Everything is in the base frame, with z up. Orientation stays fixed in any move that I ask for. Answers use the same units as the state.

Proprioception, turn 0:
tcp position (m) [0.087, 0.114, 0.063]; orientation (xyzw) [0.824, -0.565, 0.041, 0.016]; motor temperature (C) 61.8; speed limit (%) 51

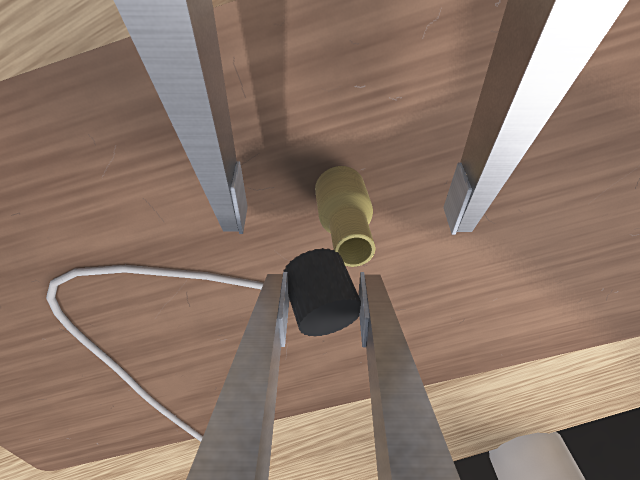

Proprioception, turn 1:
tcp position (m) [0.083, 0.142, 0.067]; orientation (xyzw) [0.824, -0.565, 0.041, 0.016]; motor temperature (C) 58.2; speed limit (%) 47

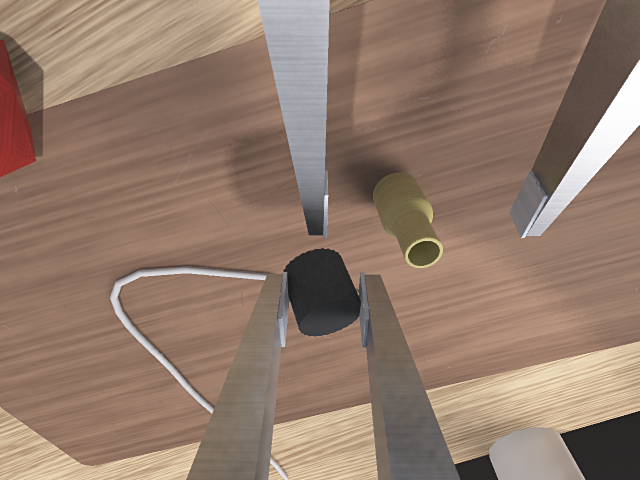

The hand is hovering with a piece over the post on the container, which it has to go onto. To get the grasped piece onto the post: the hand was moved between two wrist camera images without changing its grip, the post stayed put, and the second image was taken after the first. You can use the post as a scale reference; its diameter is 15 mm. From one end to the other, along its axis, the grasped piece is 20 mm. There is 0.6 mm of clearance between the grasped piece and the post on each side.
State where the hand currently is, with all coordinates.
[0.083, 0.142, 0.067]
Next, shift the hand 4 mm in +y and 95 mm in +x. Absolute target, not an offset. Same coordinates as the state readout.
[0.178, 0.146, 0.067]
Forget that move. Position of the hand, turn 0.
[0.087, 0.114, 0.063]
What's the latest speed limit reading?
47%
